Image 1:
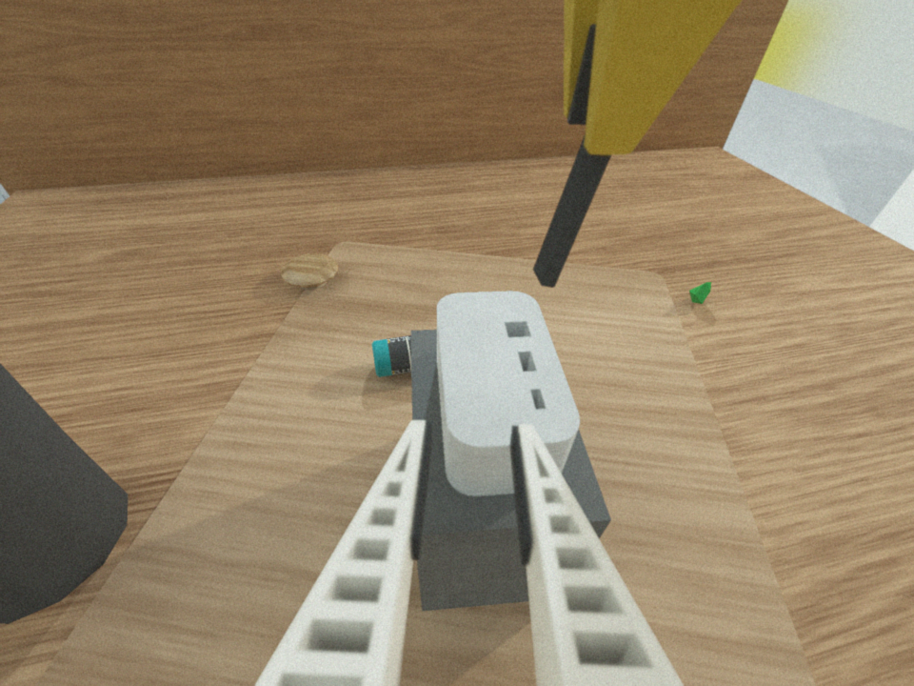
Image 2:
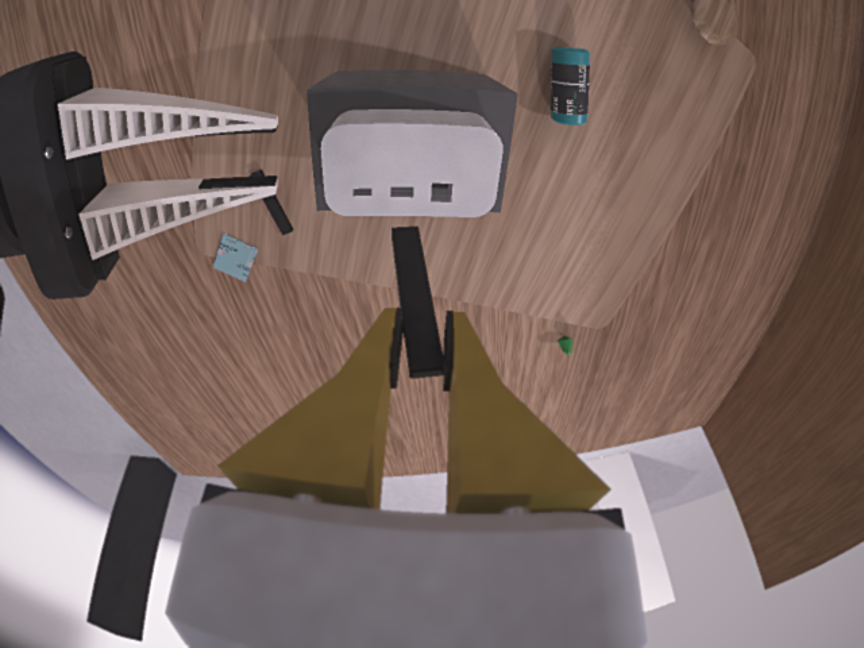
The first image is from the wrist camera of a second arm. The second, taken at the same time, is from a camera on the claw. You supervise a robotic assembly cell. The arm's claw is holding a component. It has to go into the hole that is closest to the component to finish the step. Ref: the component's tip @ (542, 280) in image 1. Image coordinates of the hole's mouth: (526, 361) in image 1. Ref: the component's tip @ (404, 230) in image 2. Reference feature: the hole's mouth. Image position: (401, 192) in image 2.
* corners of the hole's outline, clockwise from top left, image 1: (517, 351), (530, 351), (537, 371), (522, 371)
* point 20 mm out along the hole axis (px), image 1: (534, 322)
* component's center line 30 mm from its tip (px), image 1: (579, 189)
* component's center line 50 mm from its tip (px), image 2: (421, 340)
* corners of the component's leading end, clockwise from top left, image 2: (393, 227), (416, 226), (415, 233), (393, 234)
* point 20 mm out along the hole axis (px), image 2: (401, 210)
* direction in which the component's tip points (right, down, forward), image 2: [-0.15, -0.82, 0.56]
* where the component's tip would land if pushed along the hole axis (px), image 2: (404, 192)
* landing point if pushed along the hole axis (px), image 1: (526, 358)

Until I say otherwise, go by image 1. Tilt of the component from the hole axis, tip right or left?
left

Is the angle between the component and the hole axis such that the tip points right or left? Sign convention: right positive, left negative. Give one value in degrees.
-10

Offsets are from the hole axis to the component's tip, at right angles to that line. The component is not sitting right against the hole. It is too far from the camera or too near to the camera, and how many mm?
Too far from the camera, by 1 mm.

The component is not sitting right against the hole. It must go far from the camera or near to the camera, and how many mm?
Near to the camera, by 1 mm.

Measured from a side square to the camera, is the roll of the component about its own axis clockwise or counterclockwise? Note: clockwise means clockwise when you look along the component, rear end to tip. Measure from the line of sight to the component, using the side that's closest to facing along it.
counterclockwise

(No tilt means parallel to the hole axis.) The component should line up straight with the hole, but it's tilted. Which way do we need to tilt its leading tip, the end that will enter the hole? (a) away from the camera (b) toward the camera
a
